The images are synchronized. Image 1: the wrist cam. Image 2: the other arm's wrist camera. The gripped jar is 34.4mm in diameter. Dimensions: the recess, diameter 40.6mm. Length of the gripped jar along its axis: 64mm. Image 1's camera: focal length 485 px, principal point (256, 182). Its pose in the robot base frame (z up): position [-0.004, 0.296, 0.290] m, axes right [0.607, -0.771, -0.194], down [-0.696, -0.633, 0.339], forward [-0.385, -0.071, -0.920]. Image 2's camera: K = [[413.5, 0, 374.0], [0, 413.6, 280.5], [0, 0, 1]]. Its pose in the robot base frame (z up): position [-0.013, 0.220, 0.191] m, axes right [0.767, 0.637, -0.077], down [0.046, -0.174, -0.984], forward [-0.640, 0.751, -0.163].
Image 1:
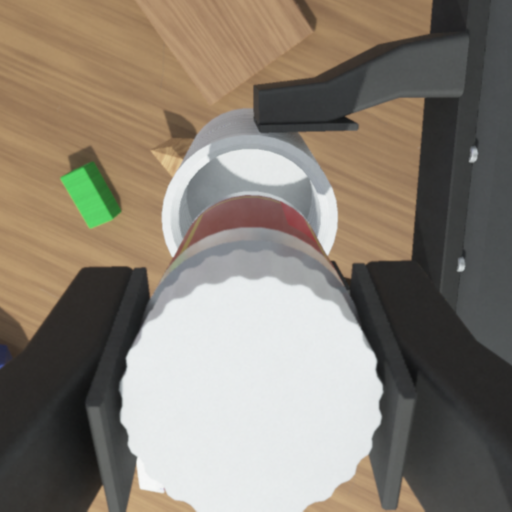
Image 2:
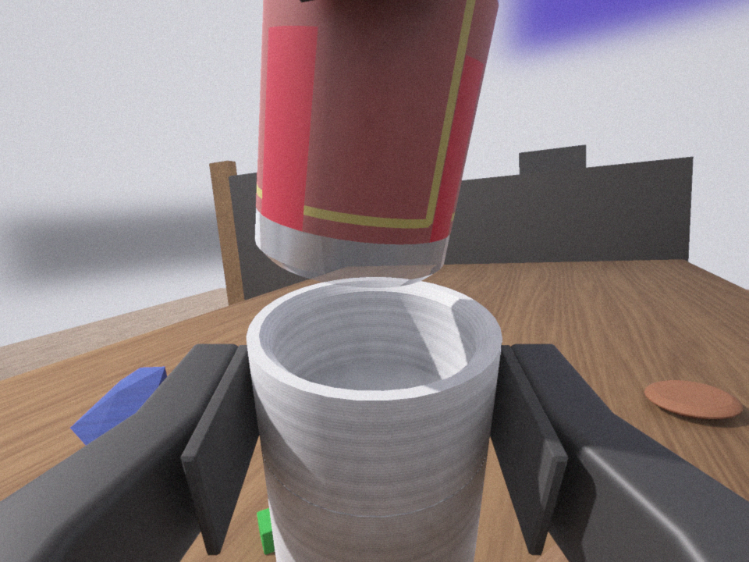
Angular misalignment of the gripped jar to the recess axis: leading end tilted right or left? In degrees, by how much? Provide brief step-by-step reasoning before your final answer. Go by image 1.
Leading end at (250, 256)
50 mm back along its center line: (251, 350)
If it were straight, that would be at (254, 391)
The difference has a component of 1.9 px left
At about 6.49 px/mm, that's 1.9 / 6.49 = 0.3 mm
Its tail end leans asin(0.3 / 50) = 0° that way
Answer: 0°
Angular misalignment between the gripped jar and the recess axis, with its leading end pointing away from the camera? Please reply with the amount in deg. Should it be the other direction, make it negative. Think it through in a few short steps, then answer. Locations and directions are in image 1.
If it were straight, the gripped jar would be seen about 24° from end-on
It's seen about 16° from end-on
Its tail end leans 24 - 16 = 8° closer to the camera, so its leading end points farther from the camera
Answer: 8
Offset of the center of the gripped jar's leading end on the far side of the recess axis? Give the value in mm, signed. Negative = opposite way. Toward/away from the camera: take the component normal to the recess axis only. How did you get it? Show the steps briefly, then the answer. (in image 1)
Image 1: leading end at (250, 256), recess at (250, 221)
Image 2: leading end at (350, 255), recess at (374, 321)
Let g be the gap along the axis, d the offset away from image 1's camera, and s the offset to the right in image 1
s ≈ -0.1 mm
In image 1 it looks 8.9 mm out along the axis: 0.35 g + 0.94 d = 8.9
In image 2 it looks 12.4 mm out along the axis: 0.89 g - 0.46 s = 12.4
Solving: g = 13.9 mm, d = 4.3 mm
Answer: 4.3
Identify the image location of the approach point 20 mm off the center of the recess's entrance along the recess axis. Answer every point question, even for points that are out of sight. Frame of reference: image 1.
(250, 250)
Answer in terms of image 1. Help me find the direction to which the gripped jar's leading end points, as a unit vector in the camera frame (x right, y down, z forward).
[-0.01, -0.13, 0.99]
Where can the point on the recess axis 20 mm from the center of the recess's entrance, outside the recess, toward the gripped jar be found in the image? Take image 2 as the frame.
(373, 223)
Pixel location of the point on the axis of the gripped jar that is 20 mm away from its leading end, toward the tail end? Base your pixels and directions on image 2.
(364, 143)
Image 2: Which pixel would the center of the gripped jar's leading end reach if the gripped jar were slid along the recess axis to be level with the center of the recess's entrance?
(352, 321)
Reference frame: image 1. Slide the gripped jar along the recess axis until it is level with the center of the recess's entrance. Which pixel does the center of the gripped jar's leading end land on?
(250, 236)
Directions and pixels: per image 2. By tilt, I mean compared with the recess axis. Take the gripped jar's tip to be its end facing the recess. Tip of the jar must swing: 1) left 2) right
2
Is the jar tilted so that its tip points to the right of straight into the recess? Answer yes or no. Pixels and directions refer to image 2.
no
